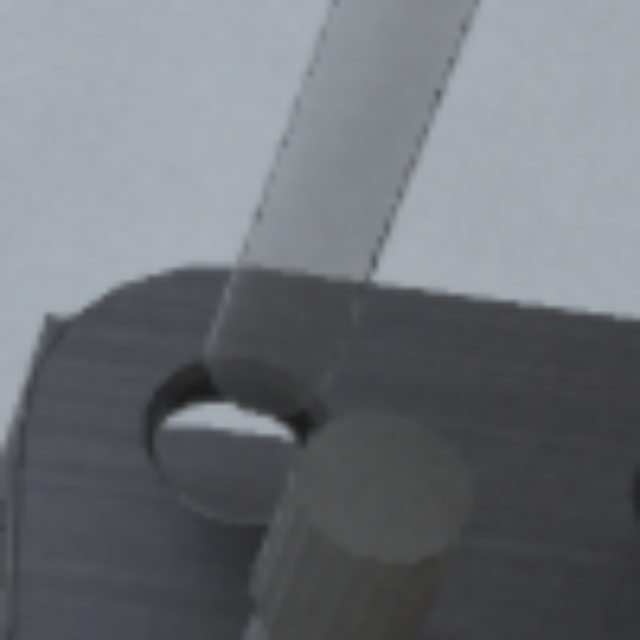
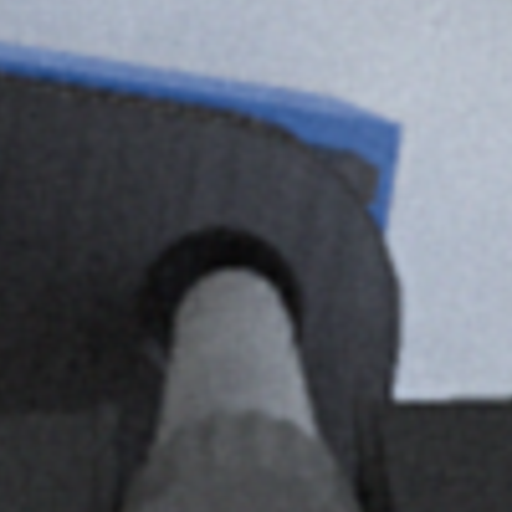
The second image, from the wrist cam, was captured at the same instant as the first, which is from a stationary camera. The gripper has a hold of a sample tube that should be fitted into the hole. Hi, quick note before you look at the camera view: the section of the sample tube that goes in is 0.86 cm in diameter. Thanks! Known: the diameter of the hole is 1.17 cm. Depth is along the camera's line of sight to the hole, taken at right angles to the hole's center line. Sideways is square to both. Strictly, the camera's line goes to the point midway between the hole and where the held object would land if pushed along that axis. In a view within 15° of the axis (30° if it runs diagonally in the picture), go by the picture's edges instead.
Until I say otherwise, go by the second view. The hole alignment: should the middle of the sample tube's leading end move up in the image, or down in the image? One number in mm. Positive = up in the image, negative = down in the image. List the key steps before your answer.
Tip at (232, 325), hole at (220, 310)
Gap along the axis ≈ 7.5 mm
Pushed straight in, it lands at (231, 313)
Its miss has a component of 3.2 px down in the image
Scale that way ≈ 12.54 px/mm
Offset = 3.2 / 12.54 = 0.3 mm
Final answer: 0.3
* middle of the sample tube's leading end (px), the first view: (266, 369)
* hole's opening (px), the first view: (241, 440)
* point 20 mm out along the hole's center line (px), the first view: (303, 277)
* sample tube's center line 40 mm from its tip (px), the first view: (397, 22)
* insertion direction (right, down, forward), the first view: [-0.03, 0.56, 0.83]
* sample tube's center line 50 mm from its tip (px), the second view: (237, 443)
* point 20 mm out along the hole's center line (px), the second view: (221, 344)
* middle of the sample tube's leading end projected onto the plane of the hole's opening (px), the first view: (243, 429)
